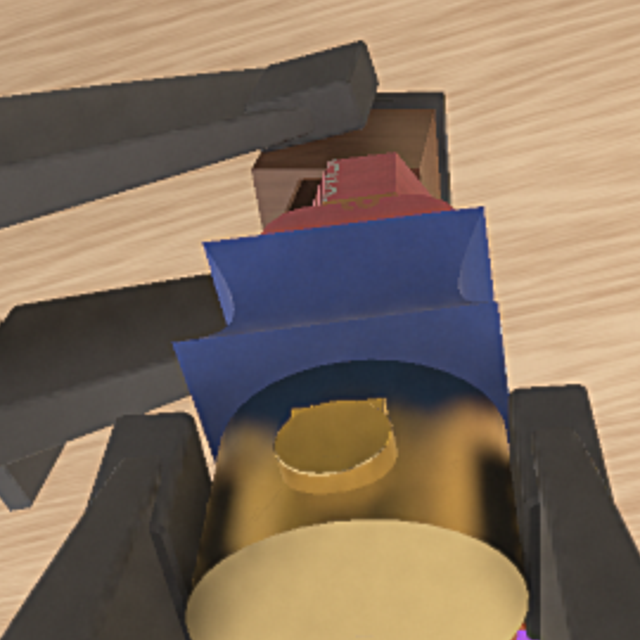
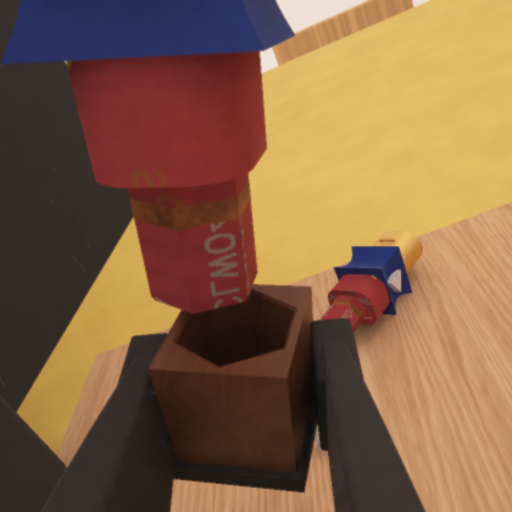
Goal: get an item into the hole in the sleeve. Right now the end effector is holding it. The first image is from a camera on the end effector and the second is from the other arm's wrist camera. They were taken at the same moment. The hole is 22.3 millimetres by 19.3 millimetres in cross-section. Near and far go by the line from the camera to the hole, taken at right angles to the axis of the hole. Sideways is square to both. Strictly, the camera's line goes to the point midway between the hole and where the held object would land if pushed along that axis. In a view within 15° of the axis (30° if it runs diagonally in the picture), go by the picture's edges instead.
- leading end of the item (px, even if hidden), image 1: x=372, y=208
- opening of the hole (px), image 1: x=344, y=237
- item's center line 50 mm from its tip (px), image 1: x=365, y=394
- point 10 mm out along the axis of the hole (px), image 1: x=333, y=267
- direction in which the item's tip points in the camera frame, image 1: [-0.06, -0.64, 0.76]
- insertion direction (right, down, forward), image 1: [0.07, -0.65, 0.76]
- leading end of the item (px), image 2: x=206, y=288
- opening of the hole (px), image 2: x=236, y=324
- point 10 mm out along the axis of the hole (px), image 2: x=228, y=276
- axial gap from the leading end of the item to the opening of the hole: 3 mm
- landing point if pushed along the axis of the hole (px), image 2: x=209, y=304
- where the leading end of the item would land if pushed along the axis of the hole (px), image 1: x=375, y=198
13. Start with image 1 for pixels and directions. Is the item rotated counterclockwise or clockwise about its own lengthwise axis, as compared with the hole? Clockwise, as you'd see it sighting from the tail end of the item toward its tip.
counterclockwise
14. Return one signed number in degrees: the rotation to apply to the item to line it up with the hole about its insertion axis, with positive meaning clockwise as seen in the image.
3.8
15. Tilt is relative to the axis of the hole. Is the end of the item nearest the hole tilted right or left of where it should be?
left
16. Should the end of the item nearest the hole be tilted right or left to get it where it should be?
right
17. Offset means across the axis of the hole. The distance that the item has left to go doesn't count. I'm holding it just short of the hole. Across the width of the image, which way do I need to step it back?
To the left.
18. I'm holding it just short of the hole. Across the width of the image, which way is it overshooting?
To the right.
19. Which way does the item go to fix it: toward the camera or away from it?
Away from the camera, 8 mm.
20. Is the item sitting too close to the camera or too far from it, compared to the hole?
Too close
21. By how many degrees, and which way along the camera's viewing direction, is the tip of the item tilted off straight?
3.0° away from the camera
